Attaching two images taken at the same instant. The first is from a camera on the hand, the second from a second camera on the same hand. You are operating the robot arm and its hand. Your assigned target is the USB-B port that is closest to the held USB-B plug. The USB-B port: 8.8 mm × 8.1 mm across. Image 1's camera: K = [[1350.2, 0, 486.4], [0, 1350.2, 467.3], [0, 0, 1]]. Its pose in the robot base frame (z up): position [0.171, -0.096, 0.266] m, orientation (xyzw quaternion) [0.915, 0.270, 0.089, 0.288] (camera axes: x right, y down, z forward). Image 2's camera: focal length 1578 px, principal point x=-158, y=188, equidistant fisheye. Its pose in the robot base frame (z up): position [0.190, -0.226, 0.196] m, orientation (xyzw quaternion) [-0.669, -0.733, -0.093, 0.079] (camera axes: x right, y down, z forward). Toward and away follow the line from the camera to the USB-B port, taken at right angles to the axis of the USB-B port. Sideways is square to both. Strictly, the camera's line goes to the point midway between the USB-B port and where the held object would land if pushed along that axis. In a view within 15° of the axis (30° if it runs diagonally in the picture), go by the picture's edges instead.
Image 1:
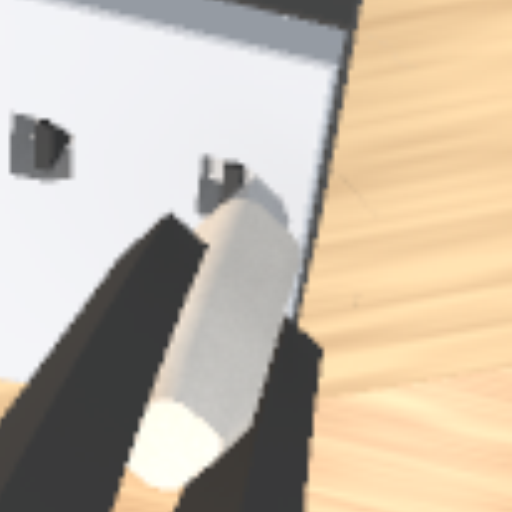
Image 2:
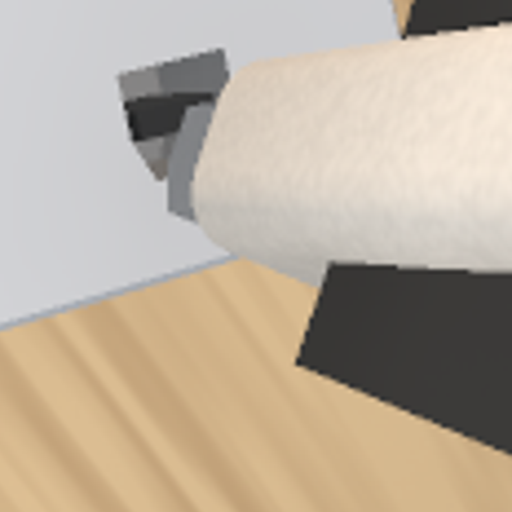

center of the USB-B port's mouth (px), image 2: x=183, y=116
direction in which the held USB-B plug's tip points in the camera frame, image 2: [-0.20, -0.01, 0.98]
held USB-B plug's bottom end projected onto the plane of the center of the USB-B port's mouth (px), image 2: x=193, y=175
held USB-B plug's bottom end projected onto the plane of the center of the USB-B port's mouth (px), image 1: x=259, y=199
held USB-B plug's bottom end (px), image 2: x=218, y=176
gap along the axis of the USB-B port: 3.9 mm
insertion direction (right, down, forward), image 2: [-0.24, -0.03, 0.97]
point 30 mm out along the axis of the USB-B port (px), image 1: x=190, y=295
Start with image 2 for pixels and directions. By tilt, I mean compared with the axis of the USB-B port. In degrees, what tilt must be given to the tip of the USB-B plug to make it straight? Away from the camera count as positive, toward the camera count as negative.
-2.2°
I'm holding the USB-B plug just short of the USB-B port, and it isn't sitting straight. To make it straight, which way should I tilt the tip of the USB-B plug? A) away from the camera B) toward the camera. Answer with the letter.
B
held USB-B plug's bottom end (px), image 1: x=256, y=211
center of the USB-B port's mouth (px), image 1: x=228, y=191
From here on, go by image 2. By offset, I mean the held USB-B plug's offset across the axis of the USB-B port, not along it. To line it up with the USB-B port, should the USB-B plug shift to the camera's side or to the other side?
the camera's side
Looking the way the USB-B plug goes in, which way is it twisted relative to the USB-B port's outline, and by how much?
Clockwise, 34.6°
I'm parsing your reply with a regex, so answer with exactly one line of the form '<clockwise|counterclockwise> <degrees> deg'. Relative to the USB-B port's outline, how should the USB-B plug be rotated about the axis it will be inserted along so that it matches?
counterclockwise 34.6 deg
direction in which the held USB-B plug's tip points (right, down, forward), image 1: [0.03, -0.59, 0.80]
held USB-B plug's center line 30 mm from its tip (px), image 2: x=462, y=177
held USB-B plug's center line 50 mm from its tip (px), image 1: x=174, y=424
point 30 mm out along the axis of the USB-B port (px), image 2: x=424, y=110
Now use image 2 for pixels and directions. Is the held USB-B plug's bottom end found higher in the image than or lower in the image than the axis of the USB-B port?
lower
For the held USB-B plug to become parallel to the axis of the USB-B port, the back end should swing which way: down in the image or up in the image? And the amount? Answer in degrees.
down, 1.3°
